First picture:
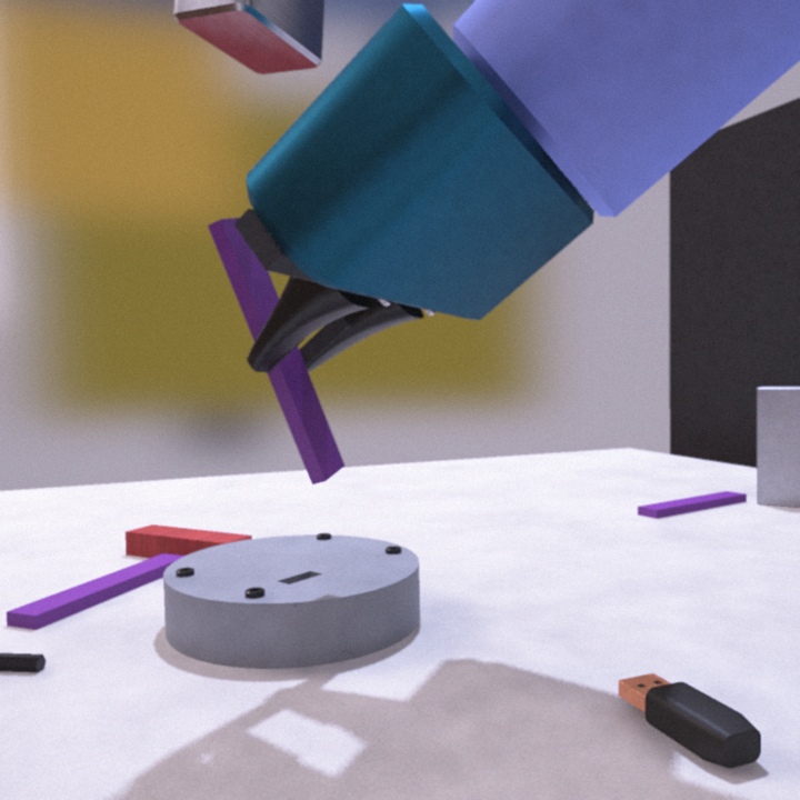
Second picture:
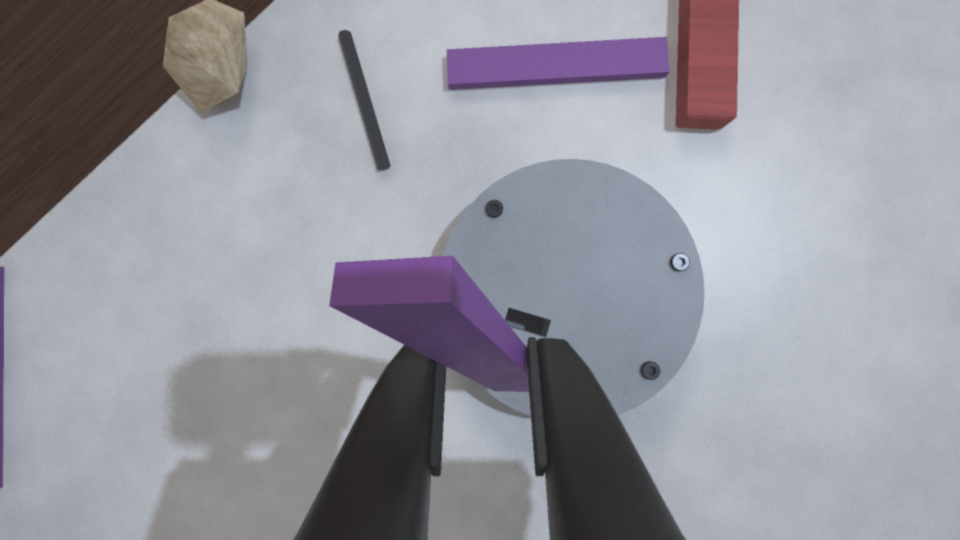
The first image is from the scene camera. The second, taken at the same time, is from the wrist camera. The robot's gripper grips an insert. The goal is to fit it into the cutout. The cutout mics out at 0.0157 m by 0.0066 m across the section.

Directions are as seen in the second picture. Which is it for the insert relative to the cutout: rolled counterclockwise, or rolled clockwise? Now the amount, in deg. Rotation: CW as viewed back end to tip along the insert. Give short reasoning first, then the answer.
Across its tip, its midline runs from (520, 391) to (520, 372)
Matched to the cutout, that would run from (517, 391) to (523, 372)
So it's rolled about 17° counterclockwise
Answer: 17 deg counterclockwise
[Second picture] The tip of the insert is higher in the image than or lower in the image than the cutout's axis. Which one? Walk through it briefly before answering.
Tip at (520, 381), cutout at (527, 322)
Gap along the axis ≈ 37.2 mm
Pushed straight in, it lands at (514, 365)
Its miss has a component of 43.1 px down in the image
Scale that way ≈ 2.86 px/mm
Offset = 43.1 / 2.86 = 15.1 mm
Answer: Lower
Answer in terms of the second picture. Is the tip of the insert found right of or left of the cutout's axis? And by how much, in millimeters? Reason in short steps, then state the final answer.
Tip at (520, 381), cutout at (527, 322)
Gap along the axis ≈ 37.2 mm
Pushed straight in, it lands at (514, 365)
Its miss has a component of 12.7 px left
Scale that way ≈ 2.85 px/mm
Offset = 12.7 / 2.85 = 4.5 mm
Answer: 4.5 mm left
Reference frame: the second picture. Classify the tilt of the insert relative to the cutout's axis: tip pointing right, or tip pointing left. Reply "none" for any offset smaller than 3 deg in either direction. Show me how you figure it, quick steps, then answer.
Tip at (520, 381)
50 mm back along its center line: (475, 346)
If it were straight, that would be at (536, 425)
The difference has a component of 60.9 px left
At about 5.6 px/mm, that's 60.9 / 5.6 = 10.9 mm
Its back end leans asin(10.9 / 50) = 13° that way, so its tip points right
Answer: Right
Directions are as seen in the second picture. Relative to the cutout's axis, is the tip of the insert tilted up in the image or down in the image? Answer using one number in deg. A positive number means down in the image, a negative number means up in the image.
16
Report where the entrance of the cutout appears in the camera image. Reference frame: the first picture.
(300, 577)
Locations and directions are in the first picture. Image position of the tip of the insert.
(329, 475)
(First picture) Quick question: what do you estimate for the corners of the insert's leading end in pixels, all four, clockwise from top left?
(312, 485), (332, 469), (345, 465), (325, 481)
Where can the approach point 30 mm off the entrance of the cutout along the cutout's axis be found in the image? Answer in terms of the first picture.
(297, 492)
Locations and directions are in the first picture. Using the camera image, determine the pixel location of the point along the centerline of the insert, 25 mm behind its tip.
(301, 405)
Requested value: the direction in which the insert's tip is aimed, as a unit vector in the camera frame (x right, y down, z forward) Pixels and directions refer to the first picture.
[0.35, 0.93, 0.13]
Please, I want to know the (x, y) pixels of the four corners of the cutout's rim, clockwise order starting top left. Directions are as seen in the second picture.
(508, 307), (551, 319), (546, 337), (503, 325)
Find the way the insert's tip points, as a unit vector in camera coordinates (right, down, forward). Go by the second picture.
[0.24, 0.34, 0.91]
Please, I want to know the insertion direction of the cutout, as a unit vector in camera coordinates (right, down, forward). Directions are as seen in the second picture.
[0.03, 0.07, 1.00]
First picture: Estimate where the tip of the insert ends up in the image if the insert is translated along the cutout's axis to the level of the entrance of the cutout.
(331, 585)
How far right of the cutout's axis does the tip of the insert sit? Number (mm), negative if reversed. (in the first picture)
10.6
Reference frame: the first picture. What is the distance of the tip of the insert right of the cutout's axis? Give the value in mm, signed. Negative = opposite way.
10.6
